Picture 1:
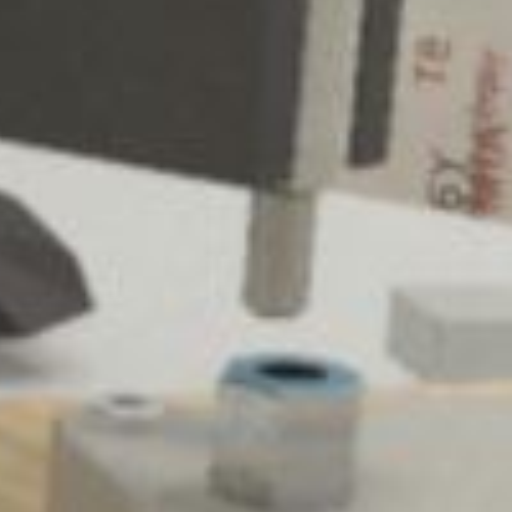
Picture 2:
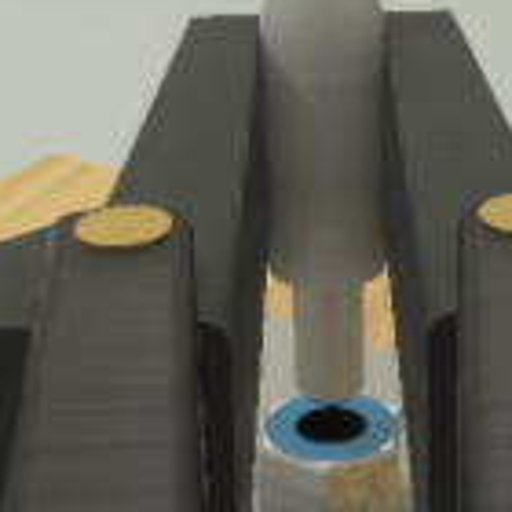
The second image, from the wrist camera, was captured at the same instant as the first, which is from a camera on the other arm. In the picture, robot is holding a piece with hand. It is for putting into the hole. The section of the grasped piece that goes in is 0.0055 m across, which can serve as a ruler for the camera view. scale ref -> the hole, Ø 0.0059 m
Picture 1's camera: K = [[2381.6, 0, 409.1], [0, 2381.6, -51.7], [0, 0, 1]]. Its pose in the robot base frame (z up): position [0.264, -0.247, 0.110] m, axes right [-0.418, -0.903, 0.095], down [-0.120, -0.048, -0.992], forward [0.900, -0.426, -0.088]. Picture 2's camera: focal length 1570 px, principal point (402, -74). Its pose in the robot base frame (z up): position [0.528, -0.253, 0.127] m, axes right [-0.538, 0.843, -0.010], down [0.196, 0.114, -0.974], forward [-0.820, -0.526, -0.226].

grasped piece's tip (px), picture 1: (273, 314)
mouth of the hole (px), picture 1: (292, 372)
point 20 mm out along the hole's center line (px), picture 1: (315, 124)
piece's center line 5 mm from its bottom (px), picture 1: (279, 253)
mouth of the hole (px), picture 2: (331, 425)
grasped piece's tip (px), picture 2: (330, 392)
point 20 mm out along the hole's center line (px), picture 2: (325, 194)
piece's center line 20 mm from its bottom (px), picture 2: (324, 154)
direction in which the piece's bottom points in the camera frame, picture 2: [0.01, 0.97, 0.23]
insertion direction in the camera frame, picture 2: [0.01, 0.97, 0.23]
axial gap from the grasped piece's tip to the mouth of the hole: 4 mm
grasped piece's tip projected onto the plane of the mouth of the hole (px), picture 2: (331, 441)
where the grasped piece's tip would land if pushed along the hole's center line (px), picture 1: (269, 366)
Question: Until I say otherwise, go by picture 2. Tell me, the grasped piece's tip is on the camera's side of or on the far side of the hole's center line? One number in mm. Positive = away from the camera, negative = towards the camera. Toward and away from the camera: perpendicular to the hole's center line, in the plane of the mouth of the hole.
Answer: -2
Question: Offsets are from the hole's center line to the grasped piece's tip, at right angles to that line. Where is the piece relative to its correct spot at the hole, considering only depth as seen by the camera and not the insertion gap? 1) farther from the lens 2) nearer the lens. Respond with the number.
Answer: 2
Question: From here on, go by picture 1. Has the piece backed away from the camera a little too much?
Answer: Yes
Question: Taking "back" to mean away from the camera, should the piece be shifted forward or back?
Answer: forward
